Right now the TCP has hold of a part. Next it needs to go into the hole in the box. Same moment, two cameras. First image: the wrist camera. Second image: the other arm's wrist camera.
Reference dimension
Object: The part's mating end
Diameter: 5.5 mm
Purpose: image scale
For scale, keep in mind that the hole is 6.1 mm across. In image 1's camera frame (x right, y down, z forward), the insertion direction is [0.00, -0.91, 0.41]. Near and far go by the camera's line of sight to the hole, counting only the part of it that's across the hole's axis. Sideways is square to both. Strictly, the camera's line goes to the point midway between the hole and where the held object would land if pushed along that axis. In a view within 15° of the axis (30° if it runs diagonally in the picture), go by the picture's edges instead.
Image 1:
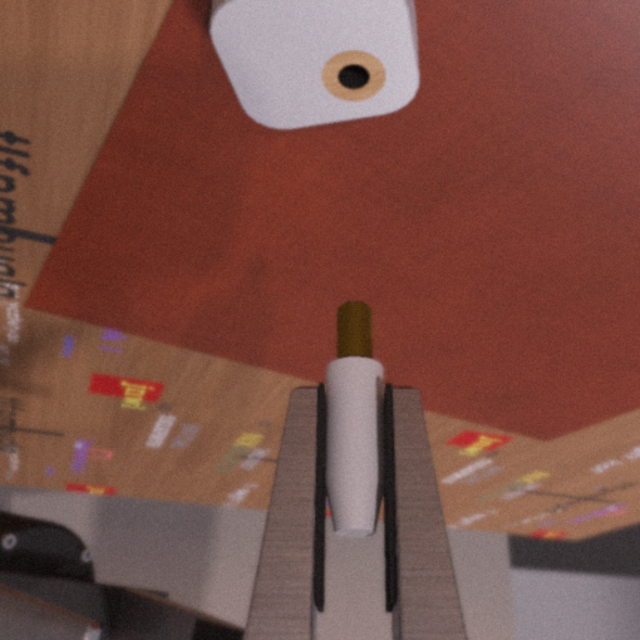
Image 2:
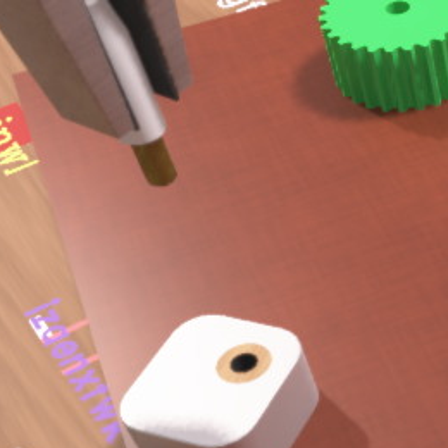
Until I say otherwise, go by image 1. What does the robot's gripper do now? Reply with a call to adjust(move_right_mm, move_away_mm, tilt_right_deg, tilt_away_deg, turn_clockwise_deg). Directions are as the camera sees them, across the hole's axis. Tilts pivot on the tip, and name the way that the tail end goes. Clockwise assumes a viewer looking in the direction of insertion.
adjust(0.1, 0.0, 0, 0, 0)
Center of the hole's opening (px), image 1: [353, 76]
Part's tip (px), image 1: [354, 306]
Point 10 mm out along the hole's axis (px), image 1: [354, 117]
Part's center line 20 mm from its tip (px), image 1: [354, 425]
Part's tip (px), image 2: [163, 180]
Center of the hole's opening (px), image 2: [243, 363]
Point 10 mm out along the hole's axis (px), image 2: [229, 330]
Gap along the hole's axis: 49 mm
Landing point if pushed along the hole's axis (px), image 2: [243, 363]
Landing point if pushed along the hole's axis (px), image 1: [353, 76]
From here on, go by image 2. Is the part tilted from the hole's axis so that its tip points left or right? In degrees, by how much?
0.1 deg right
